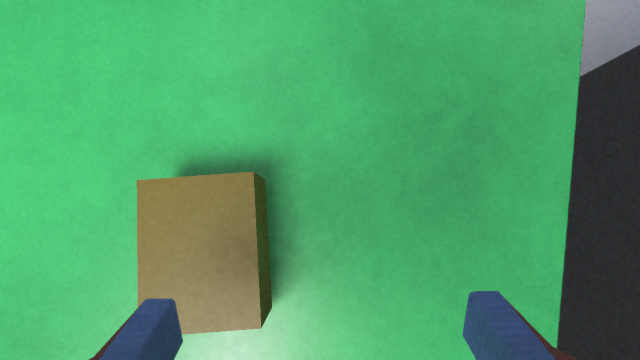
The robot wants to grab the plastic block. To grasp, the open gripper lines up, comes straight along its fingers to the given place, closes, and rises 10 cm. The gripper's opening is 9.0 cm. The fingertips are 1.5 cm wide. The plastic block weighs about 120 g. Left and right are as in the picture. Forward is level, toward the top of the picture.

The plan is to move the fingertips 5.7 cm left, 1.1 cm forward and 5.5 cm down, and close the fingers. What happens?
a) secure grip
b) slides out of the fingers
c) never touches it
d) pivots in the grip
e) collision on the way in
a

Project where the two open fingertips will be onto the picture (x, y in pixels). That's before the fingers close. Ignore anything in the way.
(115, 259) and (297, 255)

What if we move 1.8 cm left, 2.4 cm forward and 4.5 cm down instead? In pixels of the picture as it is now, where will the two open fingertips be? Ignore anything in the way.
(186, 233) and (378, 229)
